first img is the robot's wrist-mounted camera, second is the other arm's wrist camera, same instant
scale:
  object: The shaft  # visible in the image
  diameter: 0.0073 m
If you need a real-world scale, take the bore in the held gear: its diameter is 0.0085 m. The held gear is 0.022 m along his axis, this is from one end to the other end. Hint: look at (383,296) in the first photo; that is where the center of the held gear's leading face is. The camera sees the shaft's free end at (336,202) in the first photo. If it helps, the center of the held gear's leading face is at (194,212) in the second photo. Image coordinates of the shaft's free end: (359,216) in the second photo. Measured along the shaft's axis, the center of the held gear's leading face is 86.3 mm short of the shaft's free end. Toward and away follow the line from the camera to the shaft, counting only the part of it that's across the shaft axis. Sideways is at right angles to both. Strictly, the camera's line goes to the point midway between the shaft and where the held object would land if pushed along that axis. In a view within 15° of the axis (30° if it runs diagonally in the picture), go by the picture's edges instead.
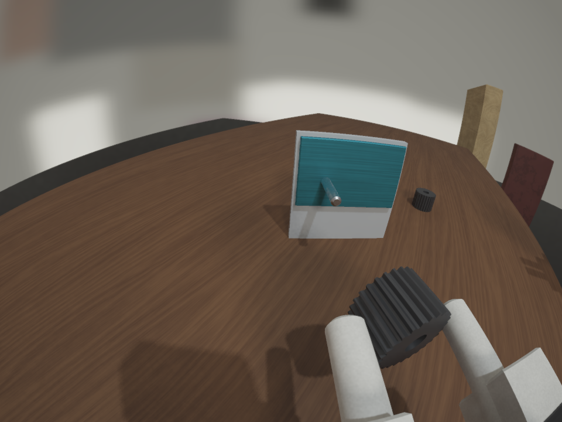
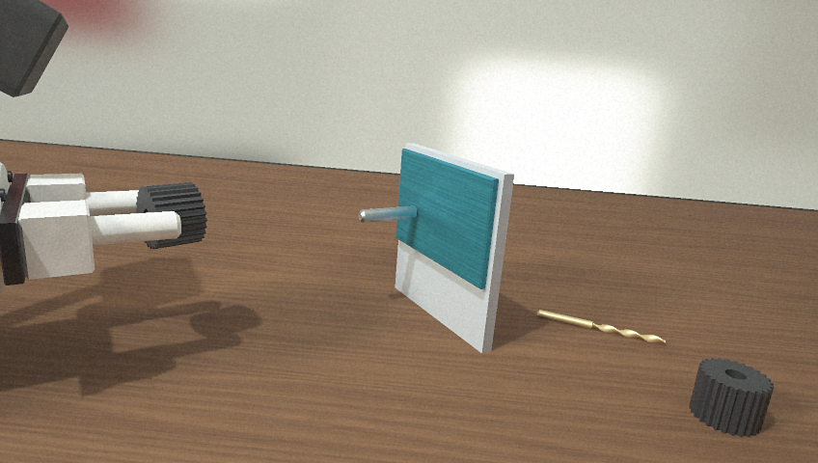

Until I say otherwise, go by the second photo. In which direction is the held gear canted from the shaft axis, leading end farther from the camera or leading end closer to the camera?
farther

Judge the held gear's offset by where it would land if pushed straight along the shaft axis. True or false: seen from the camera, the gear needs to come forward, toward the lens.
True

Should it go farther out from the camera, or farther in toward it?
Farther in toward the camera, 1.9 mm.

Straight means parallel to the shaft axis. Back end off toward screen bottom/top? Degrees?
Toward screen bottom, 4°
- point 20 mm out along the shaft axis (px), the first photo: (344,218)
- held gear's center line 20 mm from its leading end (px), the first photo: (413,339)
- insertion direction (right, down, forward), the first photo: [-0.05, -0.49, 0.87]
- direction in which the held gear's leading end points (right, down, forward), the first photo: [-0.26, -0.49, 0.83]
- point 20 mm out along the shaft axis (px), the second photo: (326,218)
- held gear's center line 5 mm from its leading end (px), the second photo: (183,213)
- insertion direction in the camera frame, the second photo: [0.86, -0.08, 0.50]
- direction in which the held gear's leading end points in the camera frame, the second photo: [0.73, -0.15, 0.67]
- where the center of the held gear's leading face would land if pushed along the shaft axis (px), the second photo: (357,201)
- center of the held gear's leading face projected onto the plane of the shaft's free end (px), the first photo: (332,192)
